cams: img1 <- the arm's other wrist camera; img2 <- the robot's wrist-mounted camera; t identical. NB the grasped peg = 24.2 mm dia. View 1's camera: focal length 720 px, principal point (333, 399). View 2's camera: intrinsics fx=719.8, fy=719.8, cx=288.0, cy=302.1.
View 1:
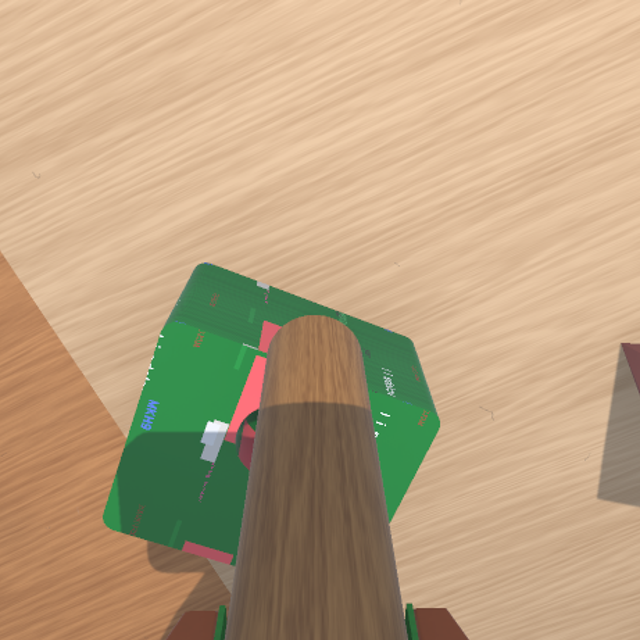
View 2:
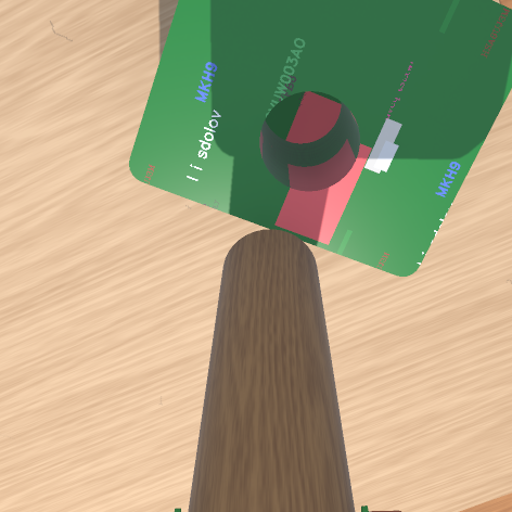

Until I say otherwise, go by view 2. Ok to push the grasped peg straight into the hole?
Not yet. Move the grasped peg 0.0128 m right and 0.0298 m toward the camera. Then slide it straight in.
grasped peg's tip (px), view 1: (314, 360)
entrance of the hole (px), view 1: (279, 443)
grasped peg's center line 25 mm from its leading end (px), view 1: (314, 404)
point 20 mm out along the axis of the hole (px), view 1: (276, 481)
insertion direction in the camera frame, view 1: [-0.03, -0.44, 0.90]
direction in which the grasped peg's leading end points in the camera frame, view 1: [-0.03, -0.44, 0.90]
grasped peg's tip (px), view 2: (270, 273)
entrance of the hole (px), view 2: (309, 142)
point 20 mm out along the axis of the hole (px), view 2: (314, 163)
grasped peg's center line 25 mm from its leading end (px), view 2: (270, 318)
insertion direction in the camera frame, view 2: [-0.03, -0.44, 0.90]
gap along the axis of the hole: 0.0116 m
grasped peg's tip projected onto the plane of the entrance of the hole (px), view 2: (270, 256)
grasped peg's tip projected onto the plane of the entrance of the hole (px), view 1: (314, 343)
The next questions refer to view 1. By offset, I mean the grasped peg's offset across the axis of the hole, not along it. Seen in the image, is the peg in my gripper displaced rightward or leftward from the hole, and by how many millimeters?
Rightward, 8.4 mm
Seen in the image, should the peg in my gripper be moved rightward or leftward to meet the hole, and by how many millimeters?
Leftward, 8.4 mm
